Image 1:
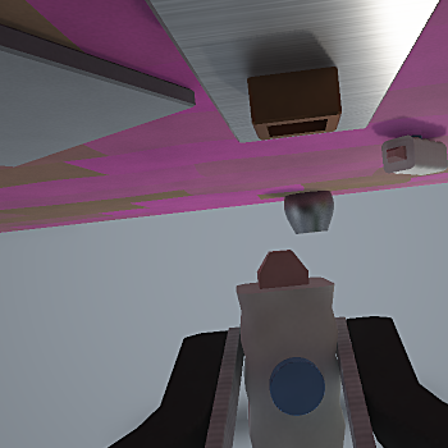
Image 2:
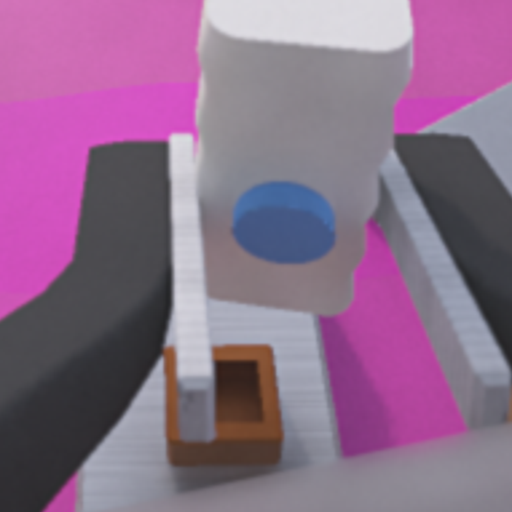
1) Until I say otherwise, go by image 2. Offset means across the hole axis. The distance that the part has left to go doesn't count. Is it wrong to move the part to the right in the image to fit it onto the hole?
Yes
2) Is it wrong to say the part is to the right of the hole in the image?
No
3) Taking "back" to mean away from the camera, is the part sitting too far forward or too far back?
too far back
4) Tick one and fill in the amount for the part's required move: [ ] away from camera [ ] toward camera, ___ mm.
Toward camera, 5.0 mm
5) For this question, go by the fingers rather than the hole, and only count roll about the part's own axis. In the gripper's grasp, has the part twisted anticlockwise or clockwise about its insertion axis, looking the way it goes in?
Clockwise
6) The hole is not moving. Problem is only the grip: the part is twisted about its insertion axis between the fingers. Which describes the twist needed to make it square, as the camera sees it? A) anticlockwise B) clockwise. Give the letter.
A
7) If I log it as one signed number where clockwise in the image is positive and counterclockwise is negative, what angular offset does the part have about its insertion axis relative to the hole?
8.9°
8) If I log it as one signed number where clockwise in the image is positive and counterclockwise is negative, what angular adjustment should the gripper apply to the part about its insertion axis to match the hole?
-8.9°
